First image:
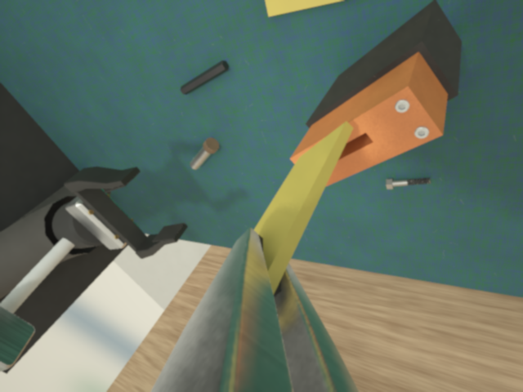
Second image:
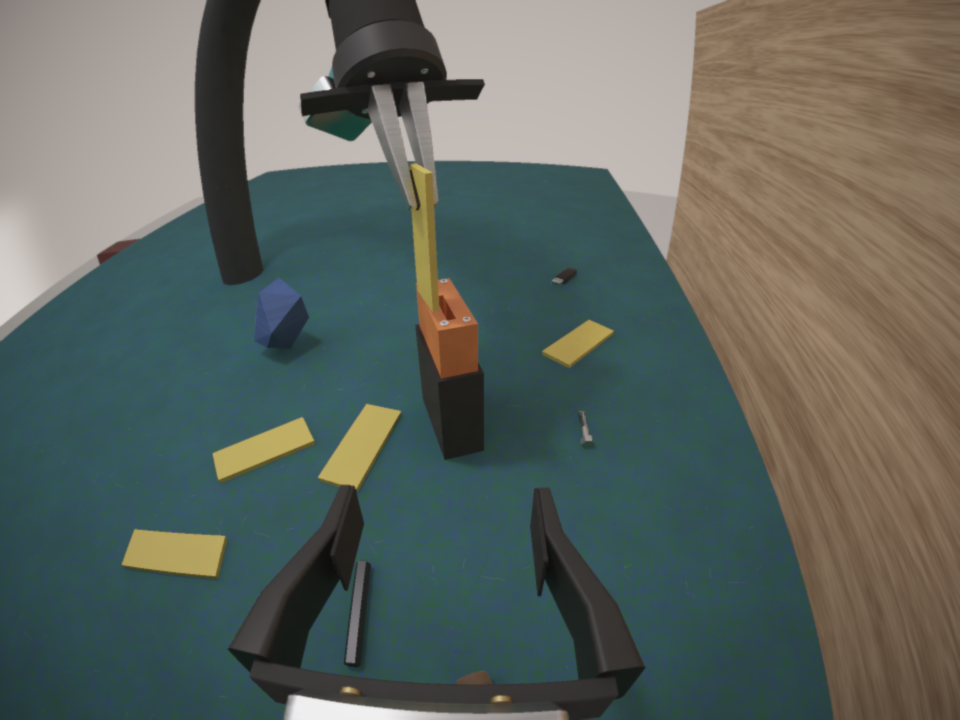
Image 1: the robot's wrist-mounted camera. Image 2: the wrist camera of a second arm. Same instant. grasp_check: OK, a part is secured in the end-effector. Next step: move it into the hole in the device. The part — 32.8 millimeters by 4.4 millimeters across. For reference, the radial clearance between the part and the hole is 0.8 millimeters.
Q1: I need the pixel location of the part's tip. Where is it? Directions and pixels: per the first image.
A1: (324, 143)

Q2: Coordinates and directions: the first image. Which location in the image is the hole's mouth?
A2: (339, 153)

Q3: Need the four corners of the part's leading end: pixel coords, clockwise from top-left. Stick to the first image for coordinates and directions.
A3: (299, 156), (346, 120), (353, 127), (305, 162)

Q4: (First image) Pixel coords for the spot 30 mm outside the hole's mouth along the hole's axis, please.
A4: (320, 192)

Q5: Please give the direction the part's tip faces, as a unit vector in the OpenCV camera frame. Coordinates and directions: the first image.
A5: [0.44, -0.66, 0.61]

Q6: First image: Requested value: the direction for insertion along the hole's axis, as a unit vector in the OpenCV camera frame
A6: [0.44, -0.66, 0.61]

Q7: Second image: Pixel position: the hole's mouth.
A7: (444, 307)

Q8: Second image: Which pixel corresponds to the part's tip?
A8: (428, 300)

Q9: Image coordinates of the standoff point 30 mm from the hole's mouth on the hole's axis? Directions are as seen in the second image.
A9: (442, 265)

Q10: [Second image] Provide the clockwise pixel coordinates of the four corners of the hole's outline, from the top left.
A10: (434, 296), (442, 295), (456, 319), (447, 320)

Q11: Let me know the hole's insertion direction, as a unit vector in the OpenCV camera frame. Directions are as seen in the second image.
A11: [0.00, 0.81, 0.59]

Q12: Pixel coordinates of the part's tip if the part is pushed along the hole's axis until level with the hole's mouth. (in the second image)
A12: (428, 309)

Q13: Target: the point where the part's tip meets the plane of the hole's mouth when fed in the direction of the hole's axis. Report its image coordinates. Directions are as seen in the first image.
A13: (328, 136)

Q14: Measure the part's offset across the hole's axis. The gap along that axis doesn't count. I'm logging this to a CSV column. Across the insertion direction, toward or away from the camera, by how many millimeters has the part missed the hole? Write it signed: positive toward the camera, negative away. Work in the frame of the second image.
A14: 1.1

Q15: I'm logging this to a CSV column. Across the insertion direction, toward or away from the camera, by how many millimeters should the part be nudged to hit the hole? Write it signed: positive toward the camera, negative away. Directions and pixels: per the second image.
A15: -1.1

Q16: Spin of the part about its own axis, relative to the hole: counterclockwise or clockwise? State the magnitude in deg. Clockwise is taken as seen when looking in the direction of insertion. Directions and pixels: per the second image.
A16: 5 deg counterclockwise

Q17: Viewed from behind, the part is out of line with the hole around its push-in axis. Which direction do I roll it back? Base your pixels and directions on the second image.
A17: Clockwise
